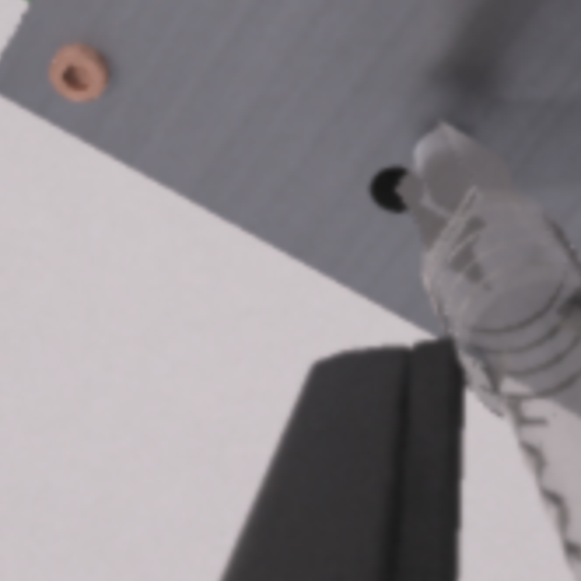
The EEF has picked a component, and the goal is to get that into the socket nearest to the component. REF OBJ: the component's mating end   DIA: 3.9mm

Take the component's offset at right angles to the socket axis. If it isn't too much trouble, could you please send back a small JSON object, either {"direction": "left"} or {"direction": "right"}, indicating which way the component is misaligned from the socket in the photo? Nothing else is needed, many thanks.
{"direction": "right"}
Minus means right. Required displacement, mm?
3.0 mm
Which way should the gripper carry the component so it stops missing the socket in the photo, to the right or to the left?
It should carry it to the left.
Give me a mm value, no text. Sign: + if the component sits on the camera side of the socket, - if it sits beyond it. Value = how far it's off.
4.3
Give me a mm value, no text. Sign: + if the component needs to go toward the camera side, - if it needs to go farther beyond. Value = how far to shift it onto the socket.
-4.3
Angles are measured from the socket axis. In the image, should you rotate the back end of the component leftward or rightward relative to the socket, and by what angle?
Leftward, 9°
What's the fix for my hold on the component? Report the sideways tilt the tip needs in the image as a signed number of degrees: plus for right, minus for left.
9°
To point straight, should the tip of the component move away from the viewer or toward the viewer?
toward
